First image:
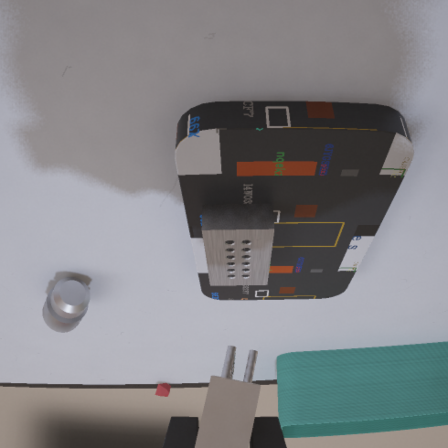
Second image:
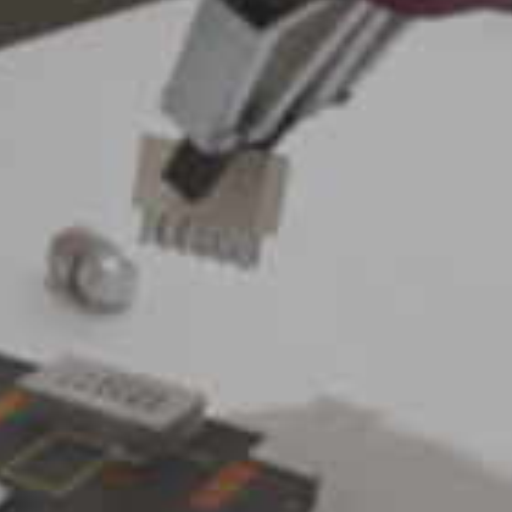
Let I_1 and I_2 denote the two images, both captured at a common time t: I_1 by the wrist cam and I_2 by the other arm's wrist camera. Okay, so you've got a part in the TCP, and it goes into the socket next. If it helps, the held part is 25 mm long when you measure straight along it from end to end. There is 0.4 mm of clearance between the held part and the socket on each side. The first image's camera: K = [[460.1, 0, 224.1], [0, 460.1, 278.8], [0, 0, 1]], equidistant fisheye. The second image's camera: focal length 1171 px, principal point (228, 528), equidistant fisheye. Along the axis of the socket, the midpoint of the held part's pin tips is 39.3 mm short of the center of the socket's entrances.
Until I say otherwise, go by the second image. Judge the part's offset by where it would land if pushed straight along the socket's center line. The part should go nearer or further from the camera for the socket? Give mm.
Further, 11.4 mm.
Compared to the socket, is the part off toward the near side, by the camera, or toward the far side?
Toward the near side, 11.4 mm.
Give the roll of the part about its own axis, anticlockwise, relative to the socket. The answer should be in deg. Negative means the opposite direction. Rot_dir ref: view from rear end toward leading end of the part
-2
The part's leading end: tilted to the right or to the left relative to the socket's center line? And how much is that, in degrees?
6° left
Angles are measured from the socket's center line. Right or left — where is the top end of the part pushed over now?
It is pushed over to the right.
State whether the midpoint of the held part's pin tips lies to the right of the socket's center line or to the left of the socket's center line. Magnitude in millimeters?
18.7 mm right
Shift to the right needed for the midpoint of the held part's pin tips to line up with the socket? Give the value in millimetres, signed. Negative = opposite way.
-18.7
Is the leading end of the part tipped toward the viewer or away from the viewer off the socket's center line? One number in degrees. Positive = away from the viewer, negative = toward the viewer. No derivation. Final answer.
-10
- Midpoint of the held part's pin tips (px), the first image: (241, 361)
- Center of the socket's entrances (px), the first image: (238, 260)
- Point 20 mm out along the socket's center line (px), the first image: (239, 318)
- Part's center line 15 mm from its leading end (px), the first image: (228, 418)
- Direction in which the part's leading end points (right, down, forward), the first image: [0.21, -0.90, 0.39]
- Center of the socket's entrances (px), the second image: (111, 388)
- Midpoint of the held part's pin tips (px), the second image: (197, 256)
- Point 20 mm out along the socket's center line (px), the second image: (112, 313)
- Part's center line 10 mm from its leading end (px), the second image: (204, 212)
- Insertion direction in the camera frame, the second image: [-0.07, 0.83, 0.55]
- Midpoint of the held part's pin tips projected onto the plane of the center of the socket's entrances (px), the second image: (188, 412)
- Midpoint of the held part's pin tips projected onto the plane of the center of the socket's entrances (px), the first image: (238, 227)
